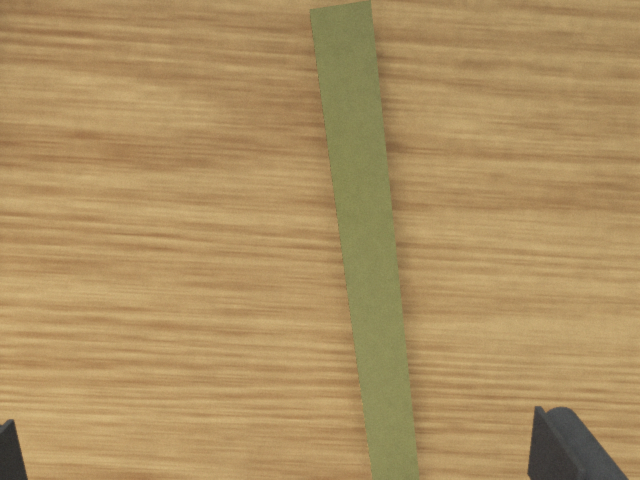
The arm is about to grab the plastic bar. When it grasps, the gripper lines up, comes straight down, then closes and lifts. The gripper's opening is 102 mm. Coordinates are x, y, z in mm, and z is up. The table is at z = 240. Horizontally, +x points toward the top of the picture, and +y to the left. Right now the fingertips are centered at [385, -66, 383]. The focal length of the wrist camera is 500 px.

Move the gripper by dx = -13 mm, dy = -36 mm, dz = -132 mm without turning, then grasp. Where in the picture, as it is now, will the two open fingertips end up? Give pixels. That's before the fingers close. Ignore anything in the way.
[265, 278] and [486, 272]

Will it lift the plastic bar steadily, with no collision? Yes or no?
Yes

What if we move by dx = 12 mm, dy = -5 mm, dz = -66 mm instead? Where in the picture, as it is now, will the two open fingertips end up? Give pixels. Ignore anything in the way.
[149, 279] and [467, 271]
